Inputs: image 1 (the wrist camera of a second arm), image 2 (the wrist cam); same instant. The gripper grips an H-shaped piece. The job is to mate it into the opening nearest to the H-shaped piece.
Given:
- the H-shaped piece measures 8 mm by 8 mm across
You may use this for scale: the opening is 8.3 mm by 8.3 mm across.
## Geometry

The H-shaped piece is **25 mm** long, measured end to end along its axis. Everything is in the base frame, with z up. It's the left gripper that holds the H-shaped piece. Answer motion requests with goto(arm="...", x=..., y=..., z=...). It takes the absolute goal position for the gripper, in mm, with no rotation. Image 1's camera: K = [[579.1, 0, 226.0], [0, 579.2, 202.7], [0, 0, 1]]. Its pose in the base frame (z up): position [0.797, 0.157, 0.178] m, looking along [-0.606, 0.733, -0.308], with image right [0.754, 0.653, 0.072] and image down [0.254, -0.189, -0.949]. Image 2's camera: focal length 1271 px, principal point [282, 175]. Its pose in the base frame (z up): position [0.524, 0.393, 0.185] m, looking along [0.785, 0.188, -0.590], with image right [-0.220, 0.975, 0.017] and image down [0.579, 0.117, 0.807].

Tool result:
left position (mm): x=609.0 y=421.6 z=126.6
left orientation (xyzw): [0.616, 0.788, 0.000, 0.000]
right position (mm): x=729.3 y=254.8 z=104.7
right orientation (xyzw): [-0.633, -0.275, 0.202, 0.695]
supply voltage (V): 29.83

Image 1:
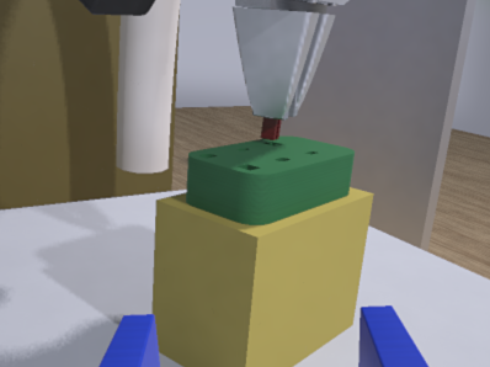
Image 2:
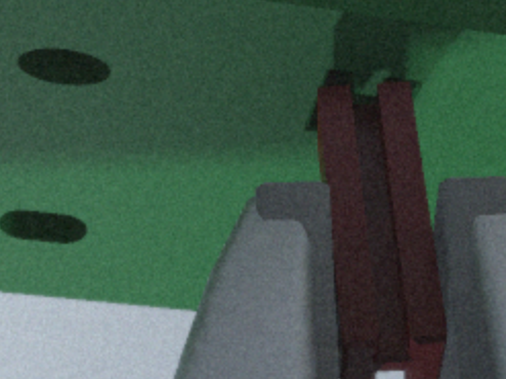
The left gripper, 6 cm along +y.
goto(arm="left", x=609.0, y=481.6, z=126.6)
